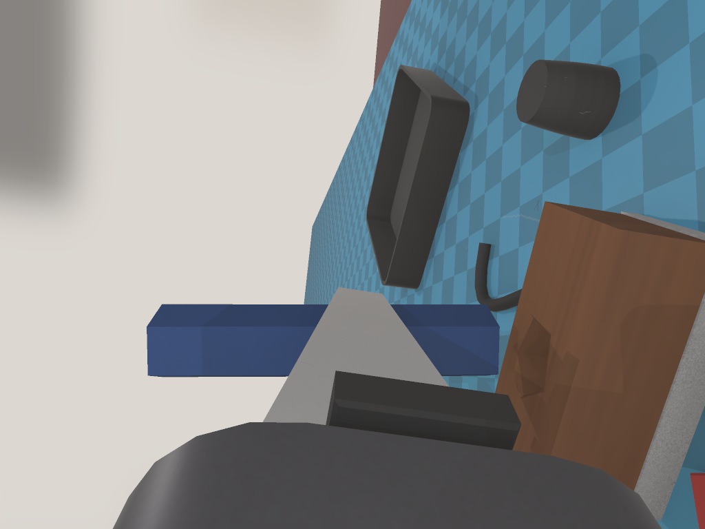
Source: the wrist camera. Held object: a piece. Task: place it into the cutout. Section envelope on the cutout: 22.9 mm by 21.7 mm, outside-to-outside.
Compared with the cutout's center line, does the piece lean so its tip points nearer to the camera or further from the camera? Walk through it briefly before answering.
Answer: If it were straight, the piece would be seen about 70° from end-on
It's seen about 73° from end-on
Its rear end leans 73 - 70 = 3° further from the camera, so its tip points nearer to the camera
Answer: nearer

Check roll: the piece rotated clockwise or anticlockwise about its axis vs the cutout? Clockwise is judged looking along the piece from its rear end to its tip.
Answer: clockwise

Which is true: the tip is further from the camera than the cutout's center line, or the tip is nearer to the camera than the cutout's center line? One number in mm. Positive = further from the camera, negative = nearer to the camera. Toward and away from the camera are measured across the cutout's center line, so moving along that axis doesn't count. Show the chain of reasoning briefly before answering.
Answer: Tip at (489, 343), cutout at (530, 357)
Gap along the axis ≈ 10.1 mm
Pushed straight in, it lands at (521, 347)
Its miss has a component of 10.3 px further from the camera
Scale that way ≈ 1.44 px/mm
Offset = 10.3 / 1.44 = 7.2 mm
Answer: 7.2

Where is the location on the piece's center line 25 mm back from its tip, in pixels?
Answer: (406, 343)

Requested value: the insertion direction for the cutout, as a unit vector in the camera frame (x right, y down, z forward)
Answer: [0.99, 0.15, 0.08]

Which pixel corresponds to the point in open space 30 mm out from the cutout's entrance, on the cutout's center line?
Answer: (429, 343)
